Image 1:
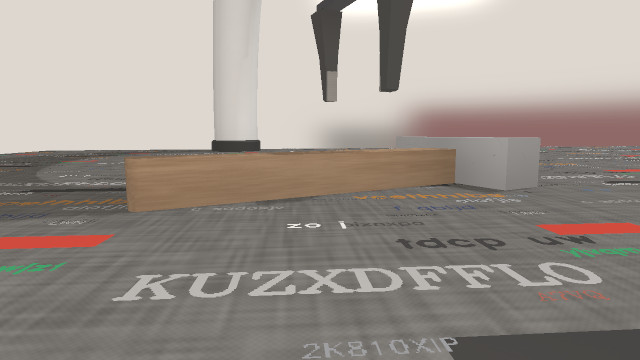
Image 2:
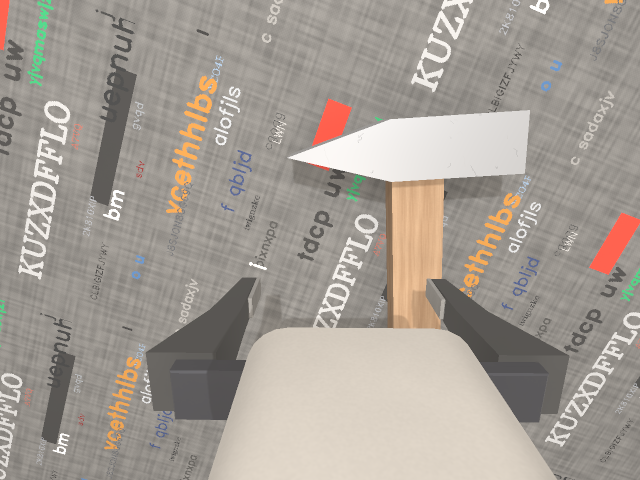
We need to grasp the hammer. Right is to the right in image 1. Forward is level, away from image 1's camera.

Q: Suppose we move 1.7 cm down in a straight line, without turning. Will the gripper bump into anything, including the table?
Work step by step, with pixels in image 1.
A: Path of the gripper's tip: (355, 97) to (355, 121)
Height above the table: 5.7 cm to 4.0 cm
Nothing is in the way.
Answer: No
